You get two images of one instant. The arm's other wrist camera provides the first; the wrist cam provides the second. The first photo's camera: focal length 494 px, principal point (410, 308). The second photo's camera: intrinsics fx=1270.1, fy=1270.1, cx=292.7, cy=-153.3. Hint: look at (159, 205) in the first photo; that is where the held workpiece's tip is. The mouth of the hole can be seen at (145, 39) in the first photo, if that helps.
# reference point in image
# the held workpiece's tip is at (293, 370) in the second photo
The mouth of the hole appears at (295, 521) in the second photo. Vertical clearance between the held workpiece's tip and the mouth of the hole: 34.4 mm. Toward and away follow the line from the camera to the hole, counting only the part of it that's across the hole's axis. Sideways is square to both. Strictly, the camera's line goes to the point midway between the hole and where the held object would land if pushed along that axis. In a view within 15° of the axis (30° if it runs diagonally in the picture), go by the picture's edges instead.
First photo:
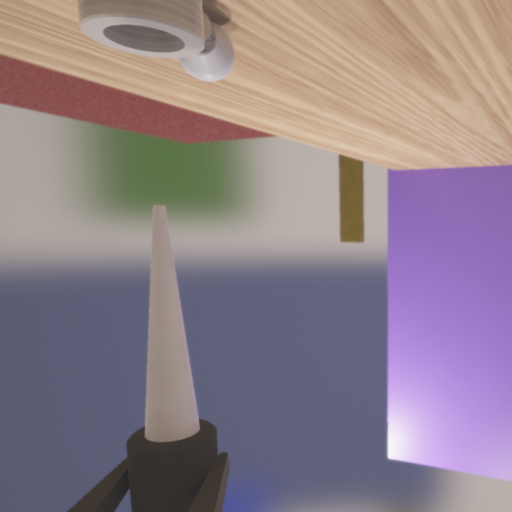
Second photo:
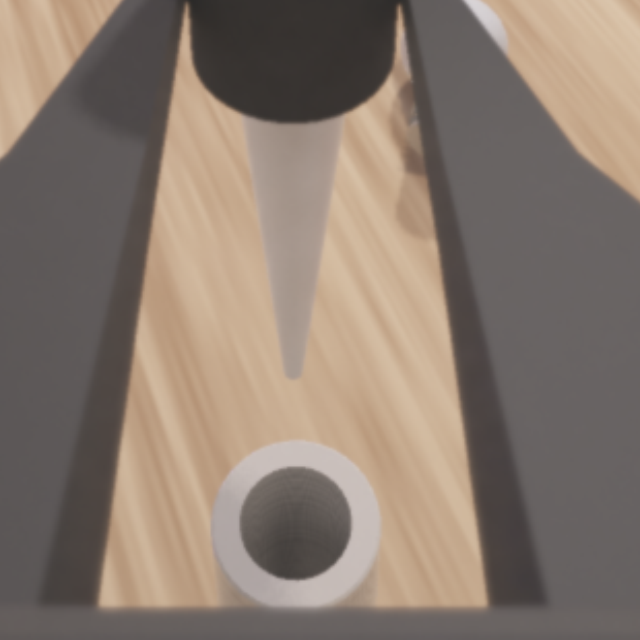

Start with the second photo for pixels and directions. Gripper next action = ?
It's lined up and straight, so guide it straight in.
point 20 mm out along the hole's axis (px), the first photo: (152, 137)
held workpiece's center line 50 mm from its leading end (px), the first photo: (172, 418)
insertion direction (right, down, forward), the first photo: [0.00, -0.99, -0.15]
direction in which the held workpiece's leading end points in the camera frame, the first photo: [0.01, -0.99, -0.15]
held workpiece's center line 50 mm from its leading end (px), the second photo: (293, 78)
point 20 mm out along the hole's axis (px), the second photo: (294, 441)
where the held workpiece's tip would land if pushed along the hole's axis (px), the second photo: (295, 515)
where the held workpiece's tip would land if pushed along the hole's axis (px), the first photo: (147, 41)
